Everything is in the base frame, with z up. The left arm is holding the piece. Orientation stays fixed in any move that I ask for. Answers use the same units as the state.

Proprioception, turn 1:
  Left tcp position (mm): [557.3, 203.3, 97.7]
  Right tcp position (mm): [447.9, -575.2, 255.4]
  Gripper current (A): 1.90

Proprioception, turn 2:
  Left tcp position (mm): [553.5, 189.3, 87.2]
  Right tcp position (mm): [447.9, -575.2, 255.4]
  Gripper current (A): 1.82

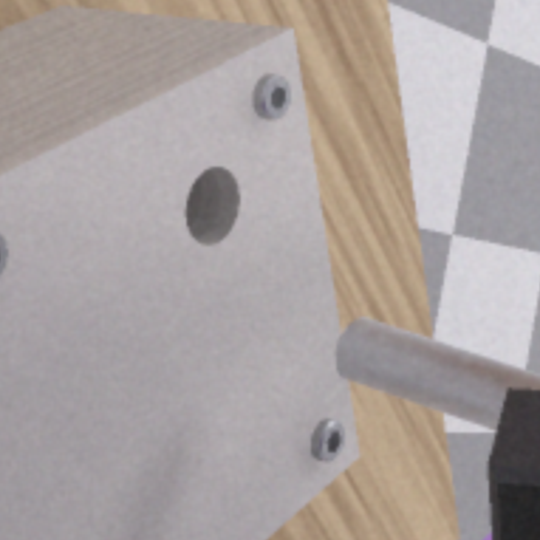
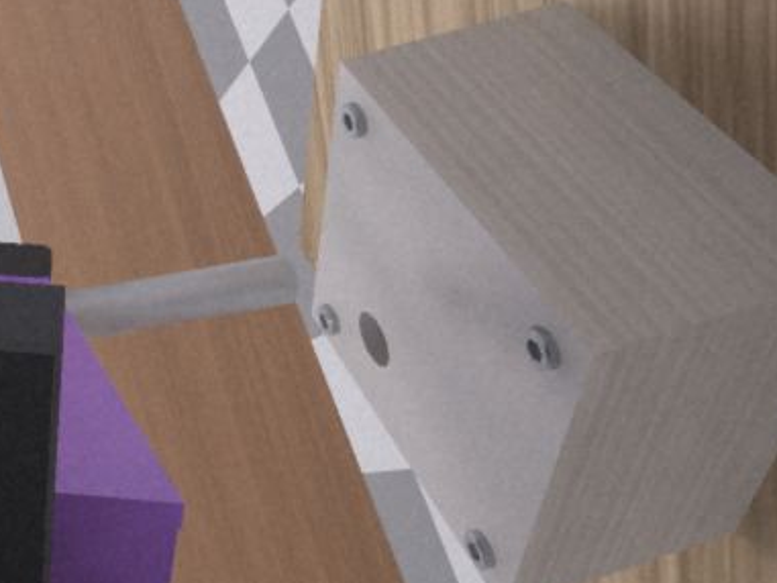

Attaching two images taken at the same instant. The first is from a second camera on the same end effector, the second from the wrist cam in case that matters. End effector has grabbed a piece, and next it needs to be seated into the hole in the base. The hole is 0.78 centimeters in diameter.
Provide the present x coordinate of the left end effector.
553.5
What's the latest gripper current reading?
1.82 A
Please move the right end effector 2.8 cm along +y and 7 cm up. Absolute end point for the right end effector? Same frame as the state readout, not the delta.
[447.9, -547.2, 325.4]
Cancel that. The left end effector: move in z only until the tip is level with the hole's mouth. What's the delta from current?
[0.0, 0.0, -12.0]
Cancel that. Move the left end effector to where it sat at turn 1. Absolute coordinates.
[557.3, 203.3, 97.7]
